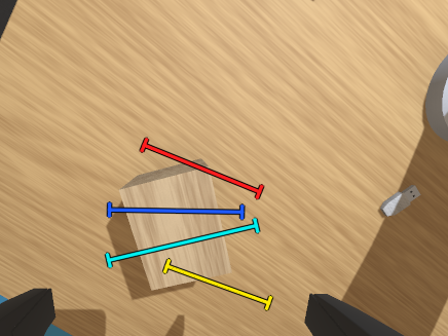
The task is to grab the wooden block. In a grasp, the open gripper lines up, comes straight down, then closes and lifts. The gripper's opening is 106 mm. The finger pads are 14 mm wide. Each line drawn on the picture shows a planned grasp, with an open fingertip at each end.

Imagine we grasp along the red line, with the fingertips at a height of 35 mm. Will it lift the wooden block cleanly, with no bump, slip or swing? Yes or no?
No
